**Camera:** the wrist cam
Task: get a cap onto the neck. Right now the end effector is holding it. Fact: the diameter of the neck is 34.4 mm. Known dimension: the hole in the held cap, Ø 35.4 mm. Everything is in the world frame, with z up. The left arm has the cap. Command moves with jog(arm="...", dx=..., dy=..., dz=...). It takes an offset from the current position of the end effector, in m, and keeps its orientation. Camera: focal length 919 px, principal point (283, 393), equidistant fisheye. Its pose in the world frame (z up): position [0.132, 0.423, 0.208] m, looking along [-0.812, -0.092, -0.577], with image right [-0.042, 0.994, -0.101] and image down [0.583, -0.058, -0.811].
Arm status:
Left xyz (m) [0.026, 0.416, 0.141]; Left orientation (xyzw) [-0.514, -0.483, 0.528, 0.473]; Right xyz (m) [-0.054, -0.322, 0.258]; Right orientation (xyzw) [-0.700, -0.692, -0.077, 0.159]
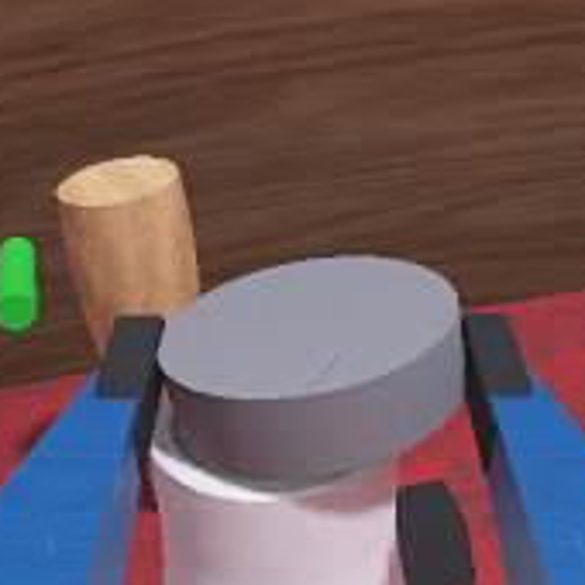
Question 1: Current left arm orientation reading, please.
[-0.514, -0.483, 0.528, 0.473]
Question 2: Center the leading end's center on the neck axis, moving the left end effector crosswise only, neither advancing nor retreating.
jog(arm="left", dx=0.001, dy=-0.006, dz=0.000)
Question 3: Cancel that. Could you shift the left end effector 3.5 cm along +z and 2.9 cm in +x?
jog(arm="left", dx=0.029, dy=0.000, dz=0.035)
